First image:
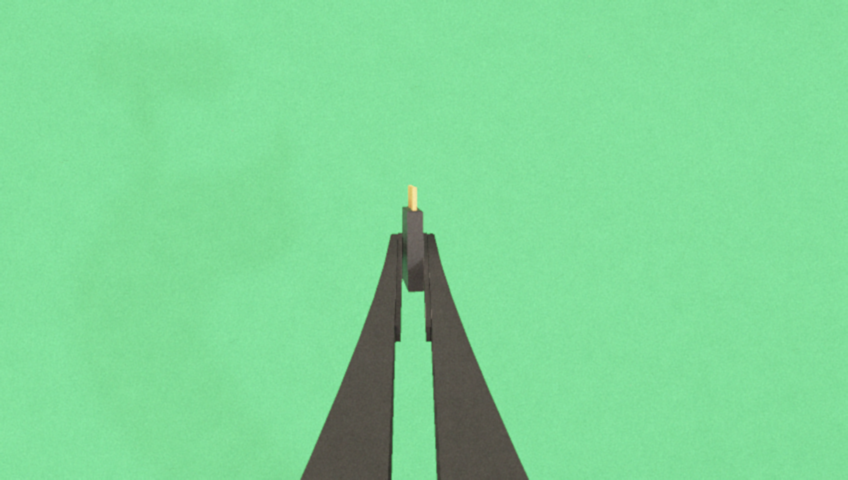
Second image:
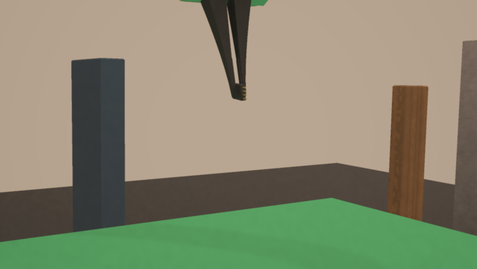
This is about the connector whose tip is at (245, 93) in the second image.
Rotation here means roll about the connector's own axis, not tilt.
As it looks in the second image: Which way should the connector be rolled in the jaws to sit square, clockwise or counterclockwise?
Clockwise
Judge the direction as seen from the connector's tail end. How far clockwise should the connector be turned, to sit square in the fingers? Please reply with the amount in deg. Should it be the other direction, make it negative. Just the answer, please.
-6.6
